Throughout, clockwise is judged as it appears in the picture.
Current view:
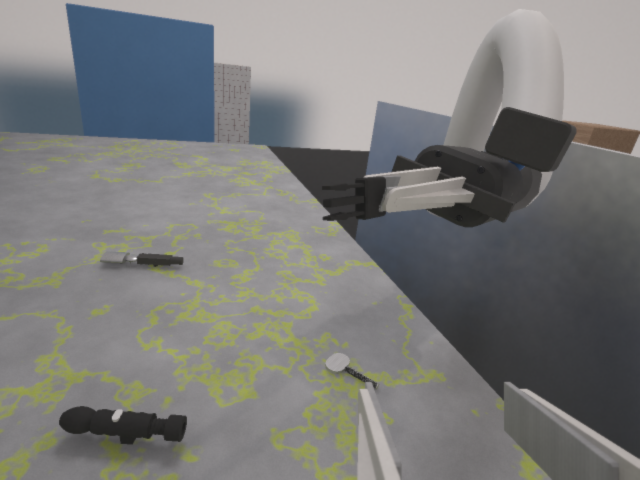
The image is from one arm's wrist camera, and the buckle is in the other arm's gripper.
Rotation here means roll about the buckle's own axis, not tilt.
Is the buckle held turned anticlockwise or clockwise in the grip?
Anticlockwise
